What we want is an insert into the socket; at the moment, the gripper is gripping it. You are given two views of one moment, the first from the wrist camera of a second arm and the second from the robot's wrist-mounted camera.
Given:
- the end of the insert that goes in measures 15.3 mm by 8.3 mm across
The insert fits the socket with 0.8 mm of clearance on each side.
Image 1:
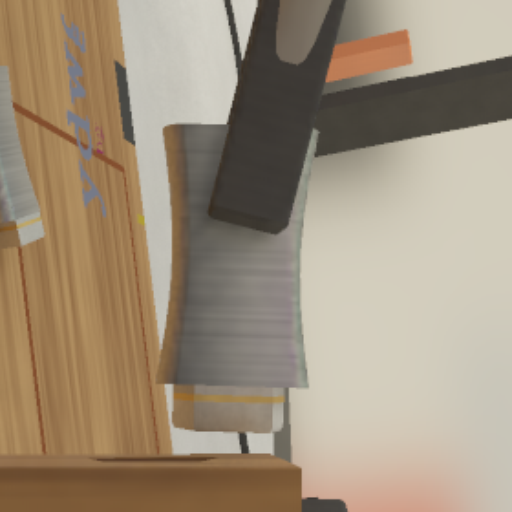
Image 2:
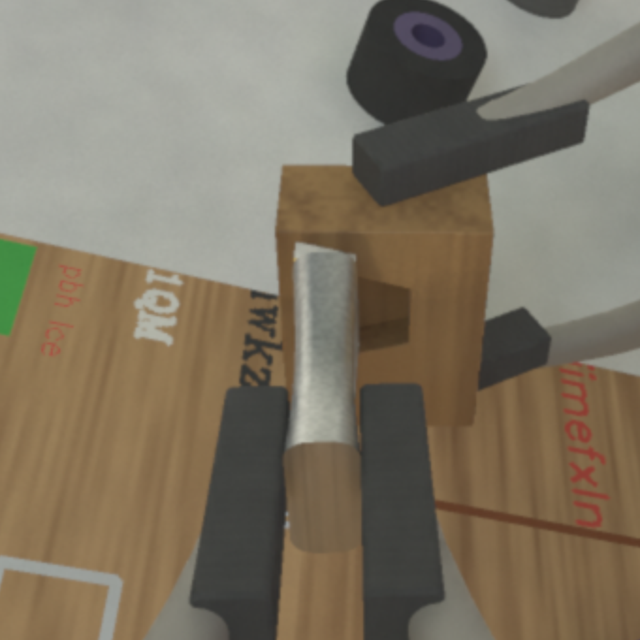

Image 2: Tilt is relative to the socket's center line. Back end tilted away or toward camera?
toward
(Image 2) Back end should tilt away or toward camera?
away
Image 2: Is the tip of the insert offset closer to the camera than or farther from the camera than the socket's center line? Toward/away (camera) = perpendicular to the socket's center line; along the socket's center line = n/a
closer
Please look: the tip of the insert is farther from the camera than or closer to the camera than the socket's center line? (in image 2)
closer
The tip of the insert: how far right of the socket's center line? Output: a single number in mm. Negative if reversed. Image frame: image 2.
-7.7
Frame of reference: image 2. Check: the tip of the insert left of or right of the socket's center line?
left
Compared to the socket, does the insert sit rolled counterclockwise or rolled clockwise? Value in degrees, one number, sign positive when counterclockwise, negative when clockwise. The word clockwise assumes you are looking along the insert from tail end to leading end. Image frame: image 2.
+1
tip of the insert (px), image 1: (229,430)
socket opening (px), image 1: (151,459)
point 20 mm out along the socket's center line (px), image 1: (151,301)
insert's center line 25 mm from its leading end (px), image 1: (236,242)
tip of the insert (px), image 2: (327,281)
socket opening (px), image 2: (378,317)
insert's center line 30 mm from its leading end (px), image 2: (325,438)
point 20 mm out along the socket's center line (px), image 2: (377,417)
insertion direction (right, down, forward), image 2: [0.02, -0.67, 0.74]
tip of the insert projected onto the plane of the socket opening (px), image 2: (328,265)
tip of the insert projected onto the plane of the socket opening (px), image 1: (229,456)
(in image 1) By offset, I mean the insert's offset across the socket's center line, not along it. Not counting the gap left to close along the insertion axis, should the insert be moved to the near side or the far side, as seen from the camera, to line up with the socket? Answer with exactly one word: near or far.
near
